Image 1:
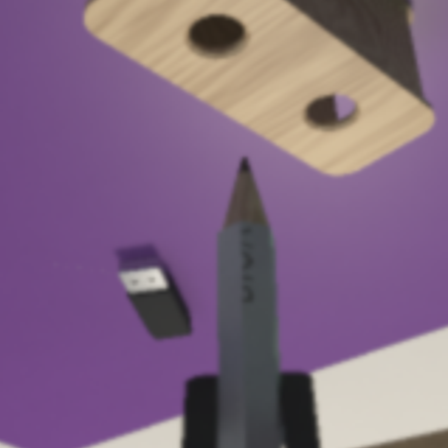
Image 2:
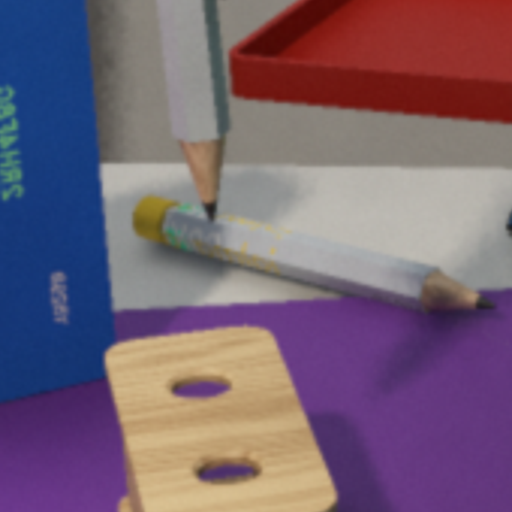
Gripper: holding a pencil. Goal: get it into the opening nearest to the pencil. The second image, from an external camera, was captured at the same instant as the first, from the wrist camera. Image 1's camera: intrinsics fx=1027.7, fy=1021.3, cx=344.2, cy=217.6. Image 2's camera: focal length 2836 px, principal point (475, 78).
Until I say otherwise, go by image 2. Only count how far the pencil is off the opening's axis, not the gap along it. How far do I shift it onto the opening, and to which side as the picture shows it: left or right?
3.9 mm to the left

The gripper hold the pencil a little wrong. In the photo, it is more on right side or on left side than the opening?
Right side

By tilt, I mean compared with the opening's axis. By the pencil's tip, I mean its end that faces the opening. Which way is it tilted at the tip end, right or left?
right

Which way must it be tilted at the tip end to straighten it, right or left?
left
